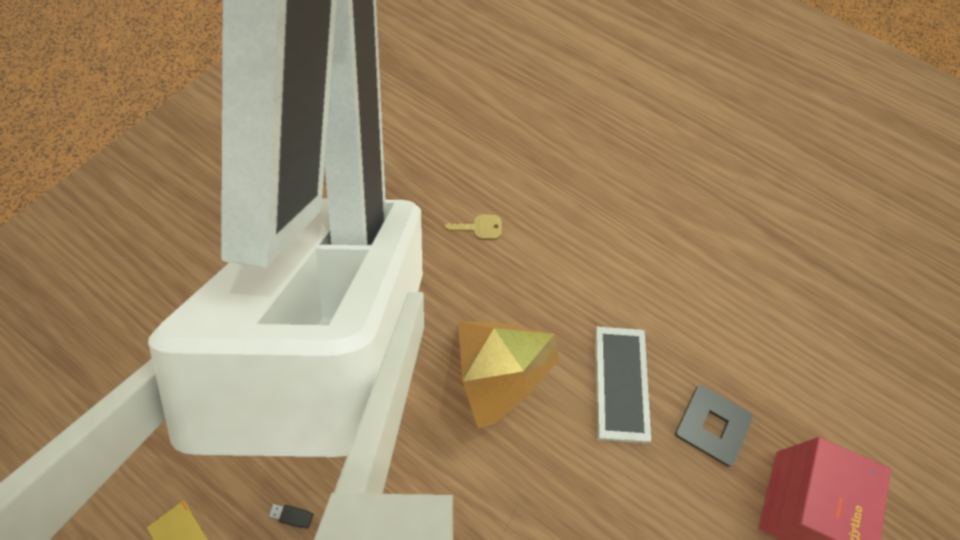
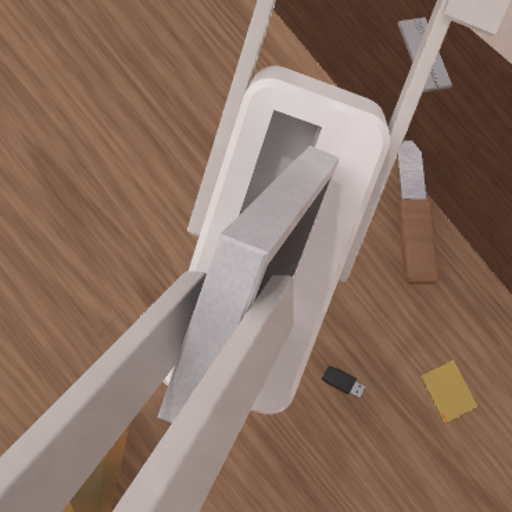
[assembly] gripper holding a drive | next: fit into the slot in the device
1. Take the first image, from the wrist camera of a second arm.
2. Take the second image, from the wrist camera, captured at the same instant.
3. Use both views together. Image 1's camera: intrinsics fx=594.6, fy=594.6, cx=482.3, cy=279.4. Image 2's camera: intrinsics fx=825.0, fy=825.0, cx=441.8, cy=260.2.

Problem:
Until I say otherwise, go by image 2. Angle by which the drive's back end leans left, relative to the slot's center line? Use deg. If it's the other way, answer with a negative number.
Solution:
9
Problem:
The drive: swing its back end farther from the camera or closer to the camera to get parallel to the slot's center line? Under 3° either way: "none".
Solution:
none
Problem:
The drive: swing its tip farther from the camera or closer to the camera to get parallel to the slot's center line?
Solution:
Closer
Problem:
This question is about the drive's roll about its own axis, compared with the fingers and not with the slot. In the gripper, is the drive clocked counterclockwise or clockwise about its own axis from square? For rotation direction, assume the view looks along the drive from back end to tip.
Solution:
Clockwise
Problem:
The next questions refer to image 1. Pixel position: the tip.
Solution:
(277, 234)
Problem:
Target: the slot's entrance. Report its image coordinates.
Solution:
(321, 281)
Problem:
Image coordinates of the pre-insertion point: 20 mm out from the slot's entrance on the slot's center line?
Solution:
(311, 181)
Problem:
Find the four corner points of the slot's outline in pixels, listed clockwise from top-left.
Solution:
(315, 248), (369, 249), (328, 325), (256, 324)
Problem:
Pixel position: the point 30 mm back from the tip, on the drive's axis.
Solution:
(285, 72)
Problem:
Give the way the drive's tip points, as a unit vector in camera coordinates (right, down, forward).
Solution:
[-0.18, 0.90, 0.39]
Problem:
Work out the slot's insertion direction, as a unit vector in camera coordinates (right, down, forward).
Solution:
[-0.02, 0.92, 0.38]
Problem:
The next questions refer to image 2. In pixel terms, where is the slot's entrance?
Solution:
(274, 188)
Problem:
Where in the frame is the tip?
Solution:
(301, 213)
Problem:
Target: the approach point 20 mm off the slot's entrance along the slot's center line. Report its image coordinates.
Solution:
(268, 214)
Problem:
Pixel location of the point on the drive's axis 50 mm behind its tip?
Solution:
(252, 281)
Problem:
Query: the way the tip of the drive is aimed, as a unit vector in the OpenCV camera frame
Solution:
[0.02, -0.31, 0.95]
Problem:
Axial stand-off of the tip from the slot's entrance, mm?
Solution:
9.2 mm
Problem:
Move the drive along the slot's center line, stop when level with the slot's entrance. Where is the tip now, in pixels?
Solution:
(302, 202)
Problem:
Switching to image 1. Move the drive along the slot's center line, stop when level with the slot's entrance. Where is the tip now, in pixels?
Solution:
(283, 278)
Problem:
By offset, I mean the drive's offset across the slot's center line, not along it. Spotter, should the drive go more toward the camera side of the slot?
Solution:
Yes
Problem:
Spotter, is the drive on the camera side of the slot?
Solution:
No
